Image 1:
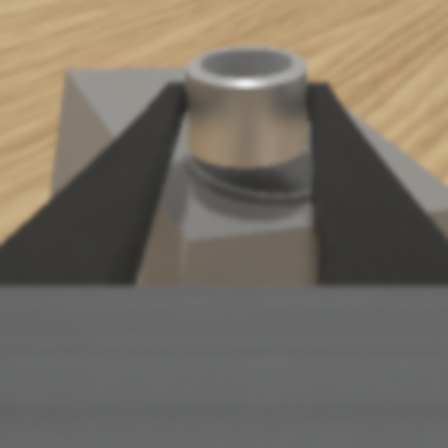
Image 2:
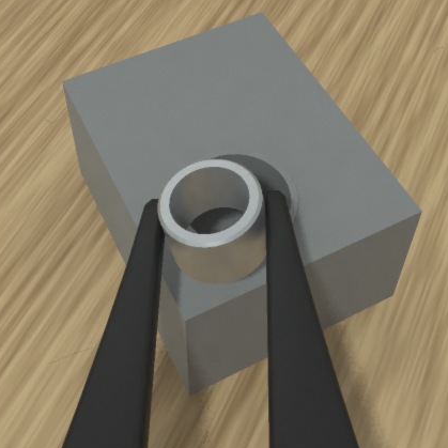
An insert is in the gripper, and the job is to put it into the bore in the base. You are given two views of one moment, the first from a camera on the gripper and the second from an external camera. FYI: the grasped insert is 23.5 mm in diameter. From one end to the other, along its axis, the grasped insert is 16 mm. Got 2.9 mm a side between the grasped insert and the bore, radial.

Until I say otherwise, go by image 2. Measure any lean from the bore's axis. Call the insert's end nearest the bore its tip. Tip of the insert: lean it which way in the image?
Left

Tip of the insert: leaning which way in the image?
Right

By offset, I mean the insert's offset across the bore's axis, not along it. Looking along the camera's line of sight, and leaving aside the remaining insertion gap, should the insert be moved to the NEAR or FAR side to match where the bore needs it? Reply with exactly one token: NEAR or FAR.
FAR

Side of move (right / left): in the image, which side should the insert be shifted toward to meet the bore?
Right

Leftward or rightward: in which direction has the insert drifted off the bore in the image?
Leftward

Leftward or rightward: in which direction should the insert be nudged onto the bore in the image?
Rightward
